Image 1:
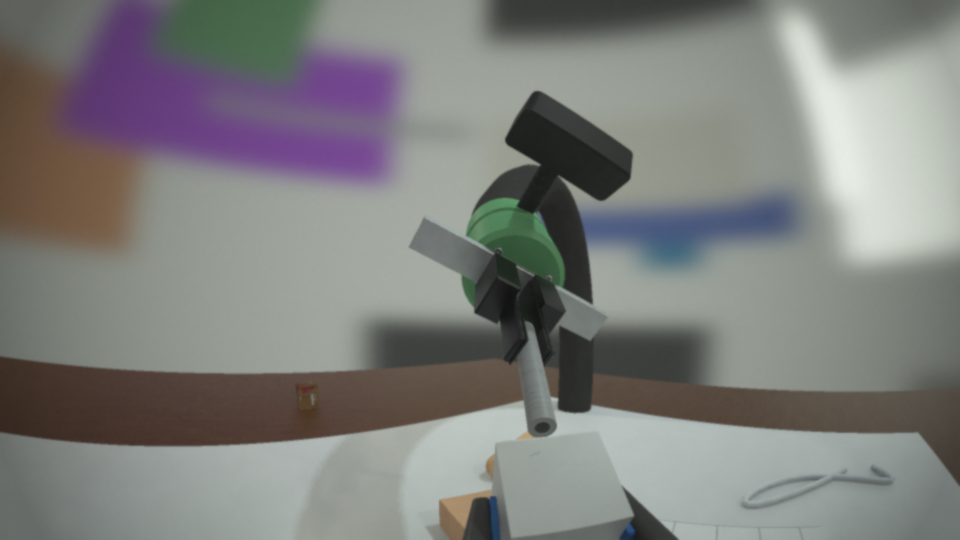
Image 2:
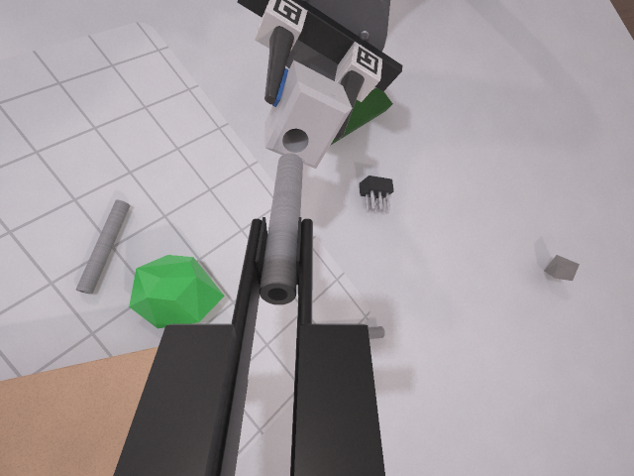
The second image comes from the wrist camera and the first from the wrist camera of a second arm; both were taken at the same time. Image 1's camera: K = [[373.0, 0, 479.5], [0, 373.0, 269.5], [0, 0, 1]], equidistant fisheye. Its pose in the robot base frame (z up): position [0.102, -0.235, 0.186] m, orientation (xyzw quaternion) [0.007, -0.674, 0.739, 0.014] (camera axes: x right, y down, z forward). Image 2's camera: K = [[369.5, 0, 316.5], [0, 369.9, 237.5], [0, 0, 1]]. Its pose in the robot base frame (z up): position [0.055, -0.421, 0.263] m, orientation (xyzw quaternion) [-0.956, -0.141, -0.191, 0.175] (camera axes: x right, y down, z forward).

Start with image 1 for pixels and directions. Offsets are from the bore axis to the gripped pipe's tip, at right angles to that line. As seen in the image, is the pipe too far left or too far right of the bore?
Too far right
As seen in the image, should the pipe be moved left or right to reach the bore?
Left
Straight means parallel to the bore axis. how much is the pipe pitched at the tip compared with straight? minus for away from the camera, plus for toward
+4°
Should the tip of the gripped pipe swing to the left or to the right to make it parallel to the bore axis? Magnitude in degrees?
right, 4°
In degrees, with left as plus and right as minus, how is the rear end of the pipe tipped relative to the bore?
-4°
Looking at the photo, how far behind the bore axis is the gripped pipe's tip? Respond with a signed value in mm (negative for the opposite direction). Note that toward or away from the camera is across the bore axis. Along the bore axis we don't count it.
1.3
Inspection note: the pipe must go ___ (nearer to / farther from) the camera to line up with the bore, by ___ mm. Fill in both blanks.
Nearer to, 1.3 mm
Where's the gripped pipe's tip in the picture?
(542, 427)
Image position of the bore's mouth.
(545, 479)
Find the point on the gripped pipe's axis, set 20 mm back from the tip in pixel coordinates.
(535, 387)
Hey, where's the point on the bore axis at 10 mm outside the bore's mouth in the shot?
(538, 451)
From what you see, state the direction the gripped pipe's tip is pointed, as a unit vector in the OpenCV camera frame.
[0.00, 0.36, -0.93]
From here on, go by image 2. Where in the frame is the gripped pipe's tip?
(290, 164)
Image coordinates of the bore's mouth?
(295, 140)
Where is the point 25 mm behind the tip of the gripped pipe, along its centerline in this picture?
(286, 205)
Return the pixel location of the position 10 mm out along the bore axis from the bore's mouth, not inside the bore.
(297, 153)
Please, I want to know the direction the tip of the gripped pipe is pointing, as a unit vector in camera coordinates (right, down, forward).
[0.00, -0.68, 0.73]
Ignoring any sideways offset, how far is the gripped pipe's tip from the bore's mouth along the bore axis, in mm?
19.6 mm
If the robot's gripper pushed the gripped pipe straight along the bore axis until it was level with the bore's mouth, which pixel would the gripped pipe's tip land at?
(287, 138)
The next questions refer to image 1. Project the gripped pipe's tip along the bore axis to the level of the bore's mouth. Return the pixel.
(557, 478)
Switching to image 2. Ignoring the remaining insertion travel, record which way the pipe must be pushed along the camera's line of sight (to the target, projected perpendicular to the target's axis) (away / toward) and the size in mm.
Away, 1.4 mm
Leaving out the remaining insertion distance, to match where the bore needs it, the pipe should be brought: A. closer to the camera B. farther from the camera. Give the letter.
B
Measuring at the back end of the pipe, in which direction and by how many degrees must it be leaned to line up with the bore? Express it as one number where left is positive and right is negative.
-6°
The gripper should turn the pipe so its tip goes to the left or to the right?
So the tip goes to the left.
